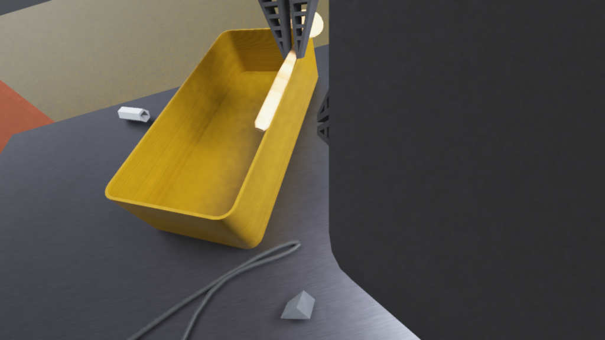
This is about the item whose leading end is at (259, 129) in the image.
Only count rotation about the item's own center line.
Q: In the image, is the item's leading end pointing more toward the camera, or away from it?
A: toward
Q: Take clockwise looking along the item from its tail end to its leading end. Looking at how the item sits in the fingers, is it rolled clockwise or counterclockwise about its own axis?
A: counterclockwise
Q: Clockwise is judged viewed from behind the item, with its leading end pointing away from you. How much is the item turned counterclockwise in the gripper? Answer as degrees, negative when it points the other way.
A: 25
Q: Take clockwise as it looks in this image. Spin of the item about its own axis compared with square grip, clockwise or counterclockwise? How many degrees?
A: clockwise, 25 degrees
